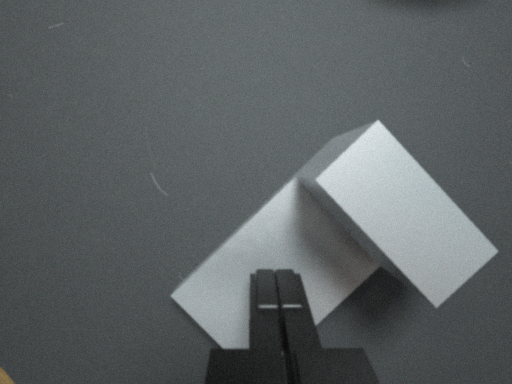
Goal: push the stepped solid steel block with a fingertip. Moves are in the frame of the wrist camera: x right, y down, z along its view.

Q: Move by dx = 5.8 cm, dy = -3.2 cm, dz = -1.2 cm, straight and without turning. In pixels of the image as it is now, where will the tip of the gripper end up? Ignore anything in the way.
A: [414, 219]

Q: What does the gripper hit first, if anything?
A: The stepped solid steel block

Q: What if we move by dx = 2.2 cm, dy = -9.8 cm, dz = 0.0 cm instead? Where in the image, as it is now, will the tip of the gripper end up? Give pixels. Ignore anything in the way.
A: [323, 72]

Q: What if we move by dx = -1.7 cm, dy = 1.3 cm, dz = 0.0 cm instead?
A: [236, 317]
